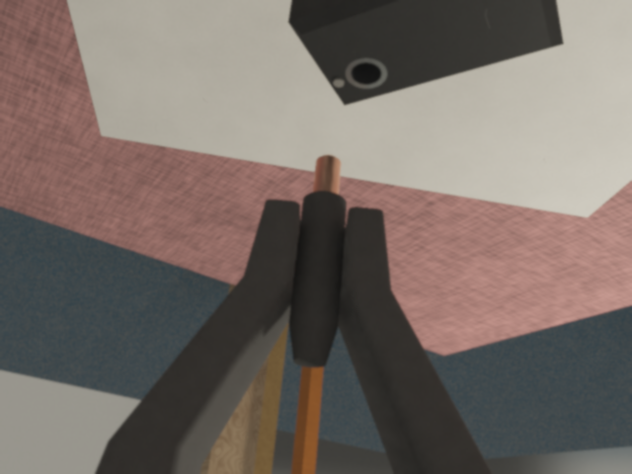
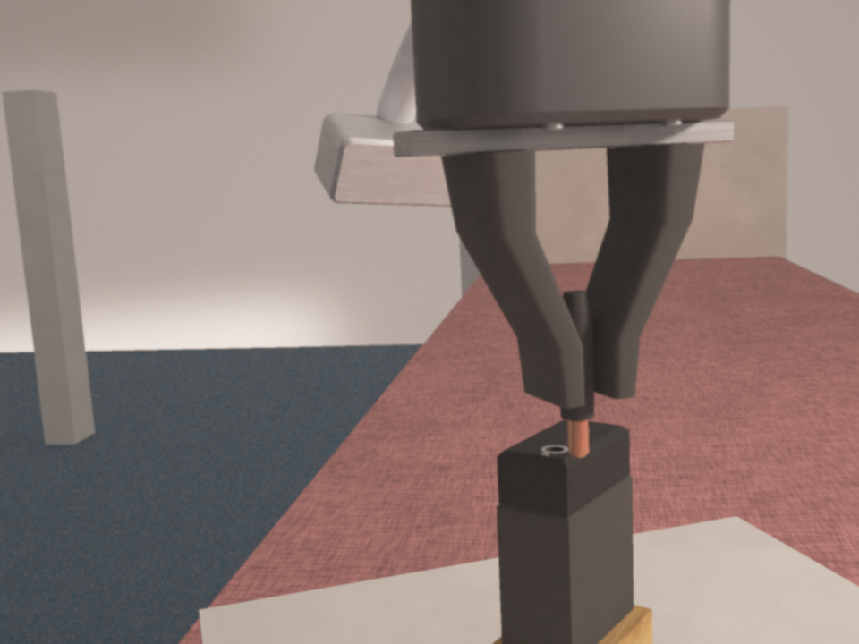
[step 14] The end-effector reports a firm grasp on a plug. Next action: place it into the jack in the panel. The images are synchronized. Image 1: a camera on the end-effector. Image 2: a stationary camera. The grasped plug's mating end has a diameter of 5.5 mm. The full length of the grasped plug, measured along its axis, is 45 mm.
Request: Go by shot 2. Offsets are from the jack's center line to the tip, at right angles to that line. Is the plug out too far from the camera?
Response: No

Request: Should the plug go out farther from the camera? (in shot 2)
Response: Yes

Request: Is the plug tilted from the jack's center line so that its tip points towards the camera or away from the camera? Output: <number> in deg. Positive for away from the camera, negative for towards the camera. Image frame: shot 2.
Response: 0

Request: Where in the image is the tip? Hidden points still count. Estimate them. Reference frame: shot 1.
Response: (328, 159)

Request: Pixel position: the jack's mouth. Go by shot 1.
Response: (366, 73)

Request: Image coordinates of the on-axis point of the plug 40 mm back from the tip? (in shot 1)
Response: (312, 336)

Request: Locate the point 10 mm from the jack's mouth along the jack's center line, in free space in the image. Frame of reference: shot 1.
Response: (363, 115)

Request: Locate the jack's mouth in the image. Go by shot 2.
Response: (554, 449)

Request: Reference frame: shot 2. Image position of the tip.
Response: (578, 455)

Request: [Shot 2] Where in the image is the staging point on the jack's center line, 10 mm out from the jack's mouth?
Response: (553, 416)

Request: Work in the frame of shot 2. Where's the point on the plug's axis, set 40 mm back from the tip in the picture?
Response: (575, 310)

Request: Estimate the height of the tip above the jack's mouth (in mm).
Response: 5.0 mm

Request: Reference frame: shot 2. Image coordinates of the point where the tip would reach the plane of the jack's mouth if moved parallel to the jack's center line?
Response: (578, 472)

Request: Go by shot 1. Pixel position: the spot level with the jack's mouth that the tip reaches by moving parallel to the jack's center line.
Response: (330, 141)

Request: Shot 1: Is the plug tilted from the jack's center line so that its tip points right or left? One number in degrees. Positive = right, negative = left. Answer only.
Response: 0
